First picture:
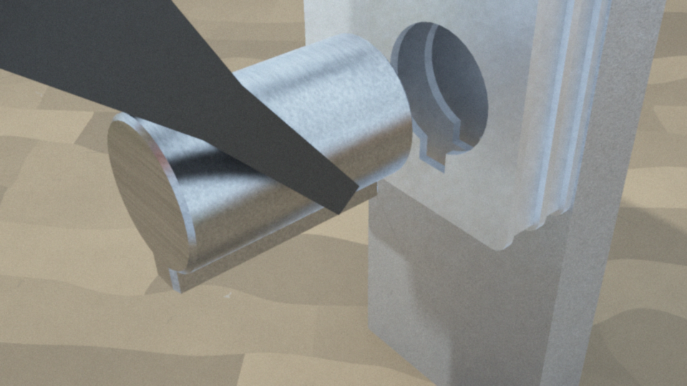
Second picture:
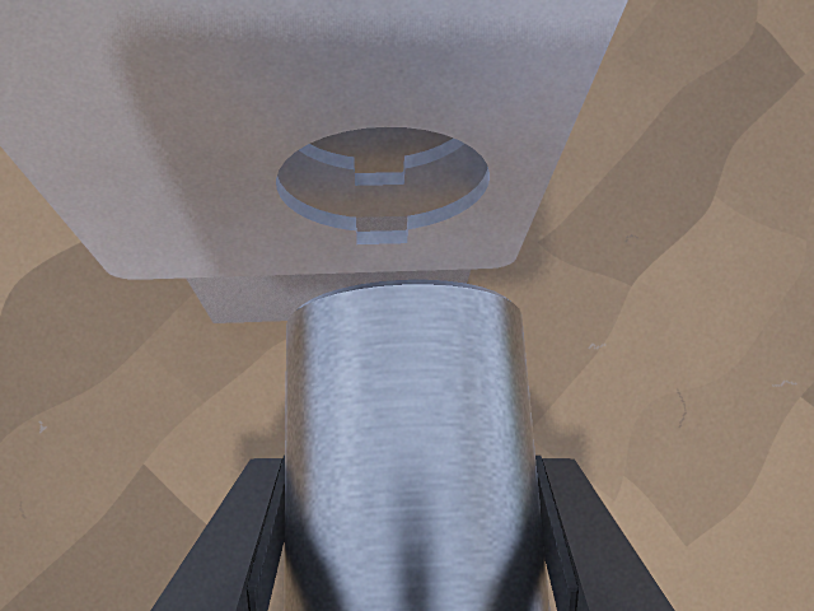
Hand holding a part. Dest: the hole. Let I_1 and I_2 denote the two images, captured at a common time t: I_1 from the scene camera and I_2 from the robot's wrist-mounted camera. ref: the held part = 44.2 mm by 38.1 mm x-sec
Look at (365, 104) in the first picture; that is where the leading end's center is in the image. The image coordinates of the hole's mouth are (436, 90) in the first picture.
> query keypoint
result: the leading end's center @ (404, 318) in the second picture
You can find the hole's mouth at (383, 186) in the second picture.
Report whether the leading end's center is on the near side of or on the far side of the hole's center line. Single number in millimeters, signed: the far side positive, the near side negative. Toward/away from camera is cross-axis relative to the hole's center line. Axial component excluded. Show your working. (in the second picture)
The second picture: leading end at (404, 318), hole at (383, 186)
The first picture: leading end at (365, 104), hole at (436, 90)
Let g be the gap along the axis, d the offset away from the second picture's camera, and s the offset to the right in the second picture
s ≈ 2.4 mm
In the second picture it looks 21.6 mm out along the axis: 0.88 g + 0.48 d = 21.6
In the first picture it looks -3.8 mm across the axis (down is positive): 0.82 d + 0.57 s = -3.8
Solving: g = 28.0 mm, d = -6.3 mm
Final answer: -6.3

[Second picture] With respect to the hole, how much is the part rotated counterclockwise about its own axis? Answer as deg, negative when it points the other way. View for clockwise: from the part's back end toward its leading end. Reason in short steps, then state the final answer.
Across its leading end, its midline runs from (296, 323) to (511, 314)
Matched to the hole, that would run from (295, 321) to (511, 315)
So it's rolled about 3° counterclockwise
Final answer: 3

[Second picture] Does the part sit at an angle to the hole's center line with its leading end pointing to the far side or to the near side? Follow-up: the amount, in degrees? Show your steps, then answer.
If it were straight, the part would be seen about 71° from end-on
It's seen about 72° from end-on
Its back end leans 72 - 71 = 1° to the far side, so its leading end points to the near side
Final answer: 1 degree to the near side

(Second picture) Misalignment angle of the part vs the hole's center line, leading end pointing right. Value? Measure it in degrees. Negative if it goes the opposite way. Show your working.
Leading end at (404, 318)
30 mm back along its center line: (412, 507)
If it were straight, that would be at (413, 507)
The difference has a component of 1.7 px left
At about 6.63 px/mm, that's 1.7 / 6.63 = 0.3 mm
Its back end leans asin(0.3 / 30) = 1° that way, so its leading end points right
Final answer: 1
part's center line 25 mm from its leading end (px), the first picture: (286, 138)
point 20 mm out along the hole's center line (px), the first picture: (382, 112)
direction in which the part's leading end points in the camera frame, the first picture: [0.78, -0.38, 0.50]
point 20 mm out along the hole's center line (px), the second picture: (388, 287)
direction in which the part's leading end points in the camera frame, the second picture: [-0.04, -0.94, 0.33]
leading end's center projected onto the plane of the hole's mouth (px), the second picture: (396, 168)
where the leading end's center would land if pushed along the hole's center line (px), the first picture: (443, 72)

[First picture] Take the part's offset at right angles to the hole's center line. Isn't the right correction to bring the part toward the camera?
No

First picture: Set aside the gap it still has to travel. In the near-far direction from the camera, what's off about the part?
It's too near the camera.
